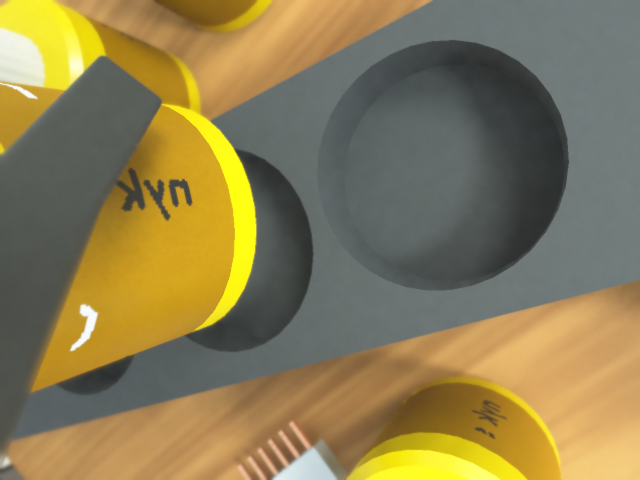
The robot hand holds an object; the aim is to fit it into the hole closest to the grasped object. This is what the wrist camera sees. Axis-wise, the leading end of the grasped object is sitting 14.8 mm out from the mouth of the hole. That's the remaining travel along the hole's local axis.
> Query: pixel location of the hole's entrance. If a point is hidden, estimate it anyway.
(220, 250)
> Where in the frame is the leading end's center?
(176, 220)
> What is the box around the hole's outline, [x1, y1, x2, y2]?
[142, 148, 313, 351]
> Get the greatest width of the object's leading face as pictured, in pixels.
201 px
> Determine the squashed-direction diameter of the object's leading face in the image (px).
139 px
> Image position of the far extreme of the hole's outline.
(143, 253)
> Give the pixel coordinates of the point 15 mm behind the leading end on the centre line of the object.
(108, 227)
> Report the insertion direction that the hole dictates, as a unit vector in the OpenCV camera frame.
[0.41, -0.04, 0.91]
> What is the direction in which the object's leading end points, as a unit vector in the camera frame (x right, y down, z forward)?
[0.53, -0.12, 0.84]
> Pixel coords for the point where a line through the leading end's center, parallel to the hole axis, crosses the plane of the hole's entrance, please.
(220, 219)
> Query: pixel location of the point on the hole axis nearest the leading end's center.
(176, 255)
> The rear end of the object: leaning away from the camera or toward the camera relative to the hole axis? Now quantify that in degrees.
Away, 8.1 degrees
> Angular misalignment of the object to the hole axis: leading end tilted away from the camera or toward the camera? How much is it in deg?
Toward, 8.1 degrees
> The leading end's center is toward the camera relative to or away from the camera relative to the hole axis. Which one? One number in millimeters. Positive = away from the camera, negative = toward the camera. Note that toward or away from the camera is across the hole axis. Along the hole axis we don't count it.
-0.4
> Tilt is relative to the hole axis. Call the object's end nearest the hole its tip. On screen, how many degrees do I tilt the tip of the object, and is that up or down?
4.5°, down
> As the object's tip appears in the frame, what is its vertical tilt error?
Tip tilted up
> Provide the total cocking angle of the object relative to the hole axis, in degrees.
9.3 degrees
